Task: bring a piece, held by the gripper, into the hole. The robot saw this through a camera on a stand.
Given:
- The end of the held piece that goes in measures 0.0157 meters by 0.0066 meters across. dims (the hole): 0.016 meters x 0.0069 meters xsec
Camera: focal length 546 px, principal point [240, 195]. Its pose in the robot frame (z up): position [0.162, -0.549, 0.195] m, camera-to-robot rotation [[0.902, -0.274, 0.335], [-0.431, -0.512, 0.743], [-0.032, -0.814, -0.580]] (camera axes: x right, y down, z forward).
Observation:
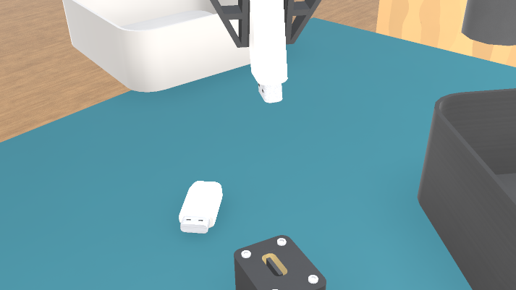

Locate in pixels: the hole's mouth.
[274, 264]
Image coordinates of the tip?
[270, 95]
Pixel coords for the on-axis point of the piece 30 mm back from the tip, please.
[264, 11]
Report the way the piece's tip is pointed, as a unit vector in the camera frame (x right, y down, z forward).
[0.09, 0.86, 0.50]
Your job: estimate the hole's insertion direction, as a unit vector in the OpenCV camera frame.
[0.03, 0.81, 0.58]
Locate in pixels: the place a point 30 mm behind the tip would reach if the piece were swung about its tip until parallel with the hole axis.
[270, 13]
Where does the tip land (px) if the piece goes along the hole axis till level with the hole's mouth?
[270, 265]
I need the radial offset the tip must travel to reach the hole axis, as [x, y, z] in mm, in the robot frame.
[2.0, -0.1, 0.0]
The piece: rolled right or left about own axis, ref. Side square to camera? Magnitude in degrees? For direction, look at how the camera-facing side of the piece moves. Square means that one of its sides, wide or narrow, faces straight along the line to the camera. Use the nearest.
Right, 11 deg
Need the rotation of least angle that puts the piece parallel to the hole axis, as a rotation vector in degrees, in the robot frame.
[6, 1, 0]
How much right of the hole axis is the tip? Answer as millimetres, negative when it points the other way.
-1.8
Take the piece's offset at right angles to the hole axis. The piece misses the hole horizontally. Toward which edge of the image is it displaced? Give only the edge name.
left
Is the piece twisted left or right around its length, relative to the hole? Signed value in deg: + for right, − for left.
-16
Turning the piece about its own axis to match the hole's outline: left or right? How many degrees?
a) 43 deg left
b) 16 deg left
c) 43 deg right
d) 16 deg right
d
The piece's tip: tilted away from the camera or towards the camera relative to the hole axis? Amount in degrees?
Towards, 5 deg
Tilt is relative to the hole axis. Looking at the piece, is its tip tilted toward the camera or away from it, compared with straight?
toward
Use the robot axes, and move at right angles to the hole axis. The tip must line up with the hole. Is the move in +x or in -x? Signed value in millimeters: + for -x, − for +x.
-2.0
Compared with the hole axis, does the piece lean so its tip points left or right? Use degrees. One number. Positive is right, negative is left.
4
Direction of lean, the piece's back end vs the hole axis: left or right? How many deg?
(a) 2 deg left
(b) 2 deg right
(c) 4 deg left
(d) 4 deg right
c
